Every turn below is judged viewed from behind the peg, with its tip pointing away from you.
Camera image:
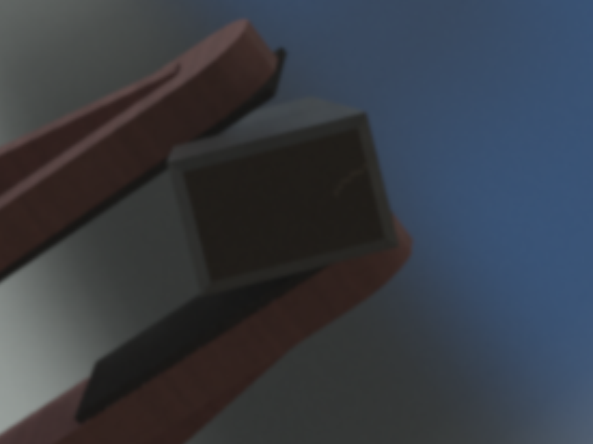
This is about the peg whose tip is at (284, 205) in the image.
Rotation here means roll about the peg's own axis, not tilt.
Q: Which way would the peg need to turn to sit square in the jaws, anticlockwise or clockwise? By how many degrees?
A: 23.3 deg clockwise

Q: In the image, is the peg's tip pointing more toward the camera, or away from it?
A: Toward

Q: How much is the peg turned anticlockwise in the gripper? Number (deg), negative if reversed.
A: 23.3
